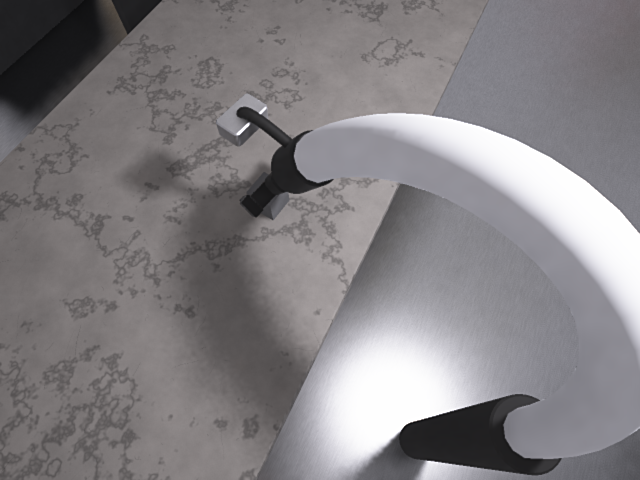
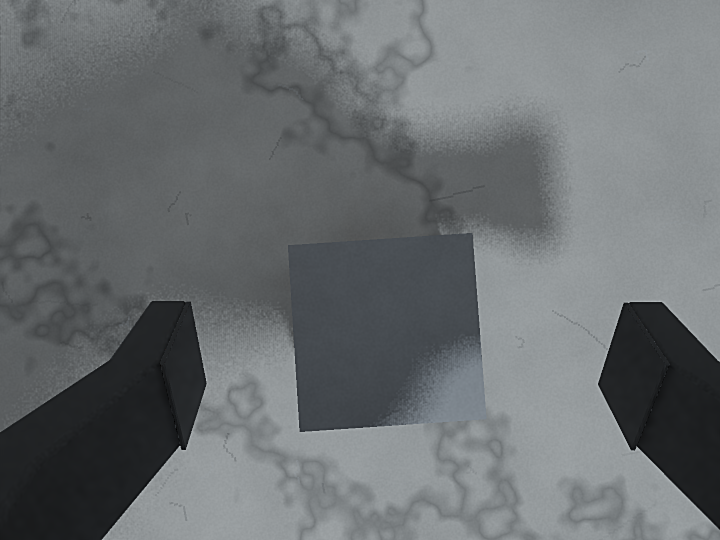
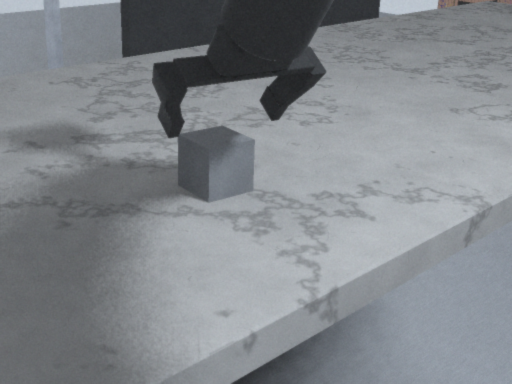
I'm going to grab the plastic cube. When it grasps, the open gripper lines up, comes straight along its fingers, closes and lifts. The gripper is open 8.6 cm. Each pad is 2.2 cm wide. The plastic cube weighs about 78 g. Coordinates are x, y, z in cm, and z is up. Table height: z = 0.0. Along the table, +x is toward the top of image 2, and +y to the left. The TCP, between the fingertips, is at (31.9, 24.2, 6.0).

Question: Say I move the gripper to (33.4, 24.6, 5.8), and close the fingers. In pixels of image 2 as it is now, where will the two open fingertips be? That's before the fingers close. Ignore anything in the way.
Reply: (184, 273) and (587, 274)

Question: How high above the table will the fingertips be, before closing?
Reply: 5.8 cm

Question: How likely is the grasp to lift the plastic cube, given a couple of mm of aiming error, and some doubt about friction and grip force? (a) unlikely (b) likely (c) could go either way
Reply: a

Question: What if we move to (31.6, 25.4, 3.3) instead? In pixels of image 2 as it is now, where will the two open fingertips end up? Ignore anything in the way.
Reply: (184, 344) and (518, 344)

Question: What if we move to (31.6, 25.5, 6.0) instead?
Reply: (141, 359) and (552, 360)

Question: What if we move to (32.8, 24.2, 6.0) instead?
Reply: (199, 300) and (608, 300)

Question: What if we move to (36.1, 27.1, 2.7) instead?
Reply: (129, 177) and (446, 178)

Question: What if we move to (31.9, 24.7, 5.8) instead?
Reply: (180, 341) and (583, 341)
